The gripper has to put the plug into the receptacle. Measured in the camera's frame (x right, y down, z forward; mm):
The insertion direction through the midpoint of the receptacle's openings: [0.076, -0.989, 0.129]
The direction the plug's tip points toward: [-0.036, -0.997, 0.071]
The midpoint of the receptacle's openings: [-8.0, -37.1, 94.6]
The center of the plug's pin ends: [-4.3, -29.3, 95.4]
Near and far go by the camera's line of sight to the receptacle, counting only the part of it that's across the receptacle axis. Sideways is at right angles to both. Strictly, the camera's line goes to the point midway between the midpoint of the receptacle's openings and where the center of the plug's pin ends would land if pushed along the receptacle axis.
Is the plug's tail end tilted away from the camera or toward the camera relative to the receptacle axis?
away
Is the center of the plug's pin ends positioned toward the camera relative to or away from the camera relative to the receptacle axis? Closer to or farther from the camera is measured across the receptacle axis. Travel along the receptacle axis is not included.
away
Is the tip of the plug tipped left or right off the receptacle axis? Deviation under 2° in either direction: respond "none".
left
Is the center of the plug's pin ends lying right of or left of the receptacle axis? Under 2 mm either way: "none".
right
